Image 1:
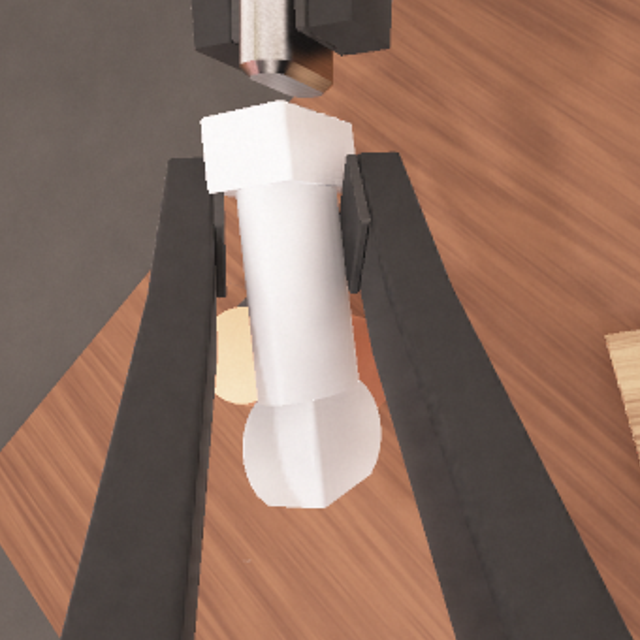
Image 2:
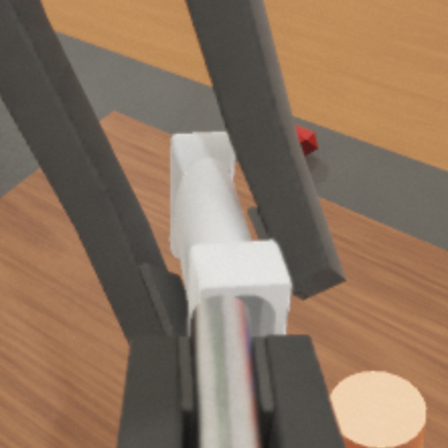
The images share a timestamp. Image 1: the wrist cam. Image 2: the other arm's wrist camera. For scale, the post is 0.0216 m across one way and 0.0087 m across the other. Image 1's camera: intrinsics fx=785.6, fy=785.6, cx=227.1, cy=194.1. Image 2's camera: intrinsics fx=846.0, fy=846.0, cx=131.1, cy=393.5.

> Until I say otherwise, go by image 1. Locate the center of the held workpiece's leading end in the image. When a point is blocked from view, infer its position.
[280, 120]

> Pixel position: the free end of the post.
[288, 86]

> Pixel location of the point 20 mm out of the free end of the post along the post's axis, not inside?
[288, 216]

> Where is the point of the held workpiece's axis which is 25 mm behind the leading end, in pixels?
[297, 275]

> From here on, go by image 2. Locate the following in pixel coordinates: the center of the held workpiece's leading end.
[240, 352]

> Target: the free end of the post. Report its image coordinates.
[217, 343]

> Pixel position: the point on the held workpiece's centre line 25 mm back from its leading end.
[218, 265]

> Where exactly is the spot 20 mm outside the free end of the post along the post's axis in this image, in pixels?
[212, 266]

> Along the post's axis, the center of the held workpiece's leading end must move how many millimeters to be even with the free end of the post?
4.1 mm

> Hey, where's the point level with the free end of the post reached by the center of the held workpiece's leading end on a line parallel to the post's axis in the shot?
[241, 369]

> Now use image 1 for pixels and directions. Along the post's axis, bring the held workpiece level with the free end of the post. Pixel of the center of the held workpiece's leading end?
[280, 95]

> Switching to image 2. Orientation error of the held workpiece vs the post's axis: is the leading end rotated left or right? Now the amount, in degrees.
6° right

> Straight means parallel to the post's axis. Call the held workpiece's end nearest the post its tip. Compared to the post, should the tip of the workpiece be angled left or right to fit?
Left.

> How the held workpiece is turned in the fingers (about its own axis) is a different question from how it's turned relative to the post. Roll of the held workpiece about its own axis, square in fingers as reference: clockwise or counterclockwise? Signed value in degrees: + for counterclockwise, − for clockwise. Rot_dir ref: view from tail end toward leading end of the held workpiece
+31

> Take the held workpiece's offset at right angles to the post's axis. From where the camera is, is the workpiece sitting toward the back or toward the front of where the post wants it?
back

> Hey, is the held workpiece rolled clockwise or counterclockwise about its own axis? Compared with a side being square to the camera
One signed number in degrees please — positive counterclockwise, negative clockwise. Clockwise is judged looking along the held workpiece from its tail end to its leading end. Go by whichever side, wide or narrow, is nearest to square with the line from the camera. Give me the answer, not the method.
+15

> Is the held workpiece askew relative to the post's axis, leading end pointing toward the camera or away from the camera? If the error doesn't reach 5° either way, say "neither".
neither
